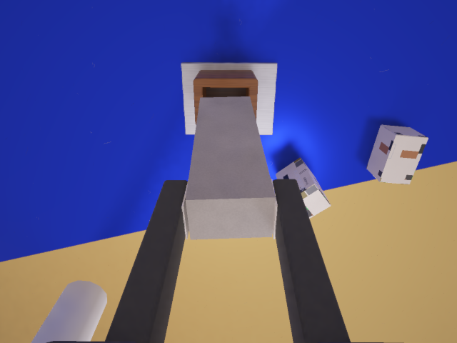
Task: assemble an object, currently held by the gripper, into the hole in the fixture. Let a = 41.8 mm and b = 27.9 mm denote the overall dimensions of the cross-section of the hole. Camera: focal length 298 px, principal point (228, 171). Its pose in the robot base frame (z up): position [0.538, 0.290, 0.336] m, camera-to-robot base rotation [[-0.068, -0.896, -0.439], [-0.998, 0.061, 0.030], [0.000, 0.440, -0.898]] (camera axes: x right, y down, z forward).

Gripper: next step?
Swing the object's rear end 8° up in the image, pivoting on its tip. Shift the object 4.6 mm down in the image. Then slide it straight in.
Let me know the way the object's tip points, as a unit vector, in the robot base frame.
[0.14, 0.02, -0.99]
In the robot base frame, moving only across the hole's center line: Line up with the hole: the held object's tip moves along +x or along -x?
-x
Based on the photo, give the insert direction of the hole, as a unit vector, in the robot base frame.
[0.00, 0.00, -1.00]
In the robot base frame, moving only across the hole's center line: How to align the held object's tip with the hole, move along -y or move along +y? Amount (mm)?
+y, 0.5 mm
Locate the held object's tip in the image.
(225, 111)
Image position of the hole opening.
(225, 103)
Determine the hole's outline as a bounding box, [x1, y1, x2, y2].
[202, 87, 249, 118]
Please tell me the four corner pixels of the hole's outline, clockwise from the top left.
(202, 87), (249, 87), (248, 118), (203, 118)
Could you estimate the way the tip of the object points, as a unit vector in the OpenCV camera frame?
[-0.03, -0.56, 0.83]
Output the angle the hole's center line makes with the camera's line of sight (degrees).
13°
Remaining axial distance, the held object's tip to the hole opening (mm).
Can't tell exactly from nearly end-on: about 40 to 69 mm. A side view would settle it.
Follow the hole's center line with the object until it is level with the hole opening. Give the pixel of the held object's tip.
(225, 98)
